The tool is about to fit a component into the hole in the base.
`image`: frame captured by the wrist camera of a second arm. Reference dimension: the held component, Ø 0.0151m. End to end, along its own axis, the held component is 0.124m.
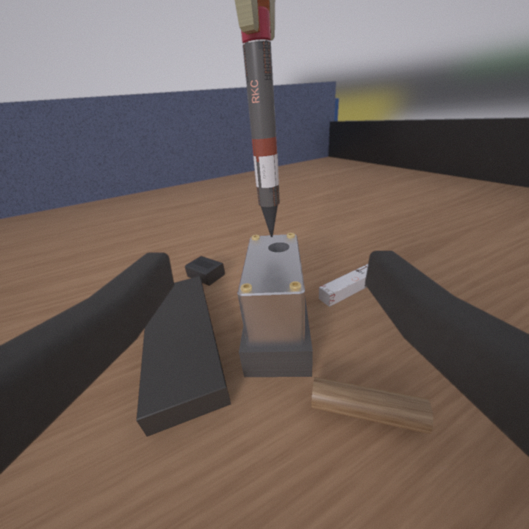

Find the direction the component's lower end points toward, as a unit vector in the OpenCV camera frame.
[0.09, 0.85, 0.52]
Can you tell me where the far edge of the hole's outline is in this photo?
(278, 242)
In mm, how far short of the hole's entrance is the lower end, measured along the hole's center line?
11 mm
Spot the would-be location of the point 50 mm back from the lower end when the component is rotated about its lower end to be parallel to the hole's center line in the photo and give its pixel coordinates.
(266, 167)
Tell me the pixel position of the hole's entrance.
(278, 247)
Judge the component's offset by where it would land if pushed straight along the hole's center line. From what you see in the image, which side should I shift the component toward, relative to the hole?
The right
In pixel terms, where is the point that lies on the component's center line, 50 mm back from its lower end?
(266, 167)
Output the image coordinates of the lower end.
(271, 236)
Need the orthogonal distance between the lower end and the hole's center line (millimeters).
6 mm
